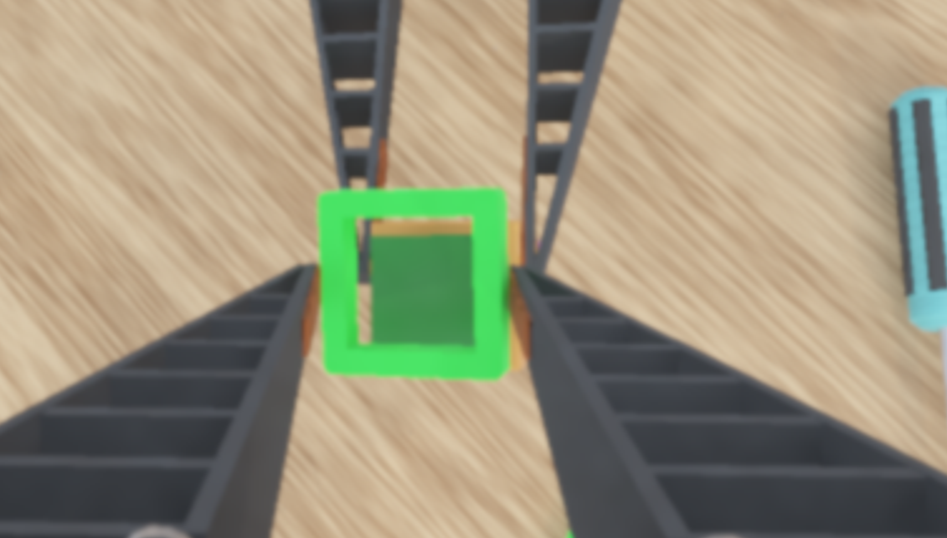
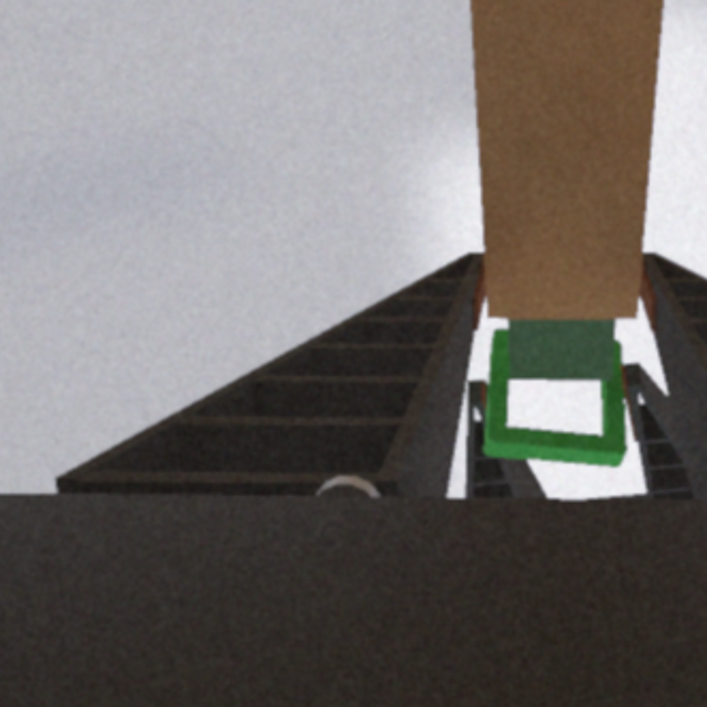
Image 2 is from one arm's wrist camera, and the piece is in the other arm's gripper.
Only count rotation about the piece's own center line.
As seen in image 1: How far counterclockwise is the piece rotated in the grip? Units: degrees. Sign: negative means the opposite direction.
2
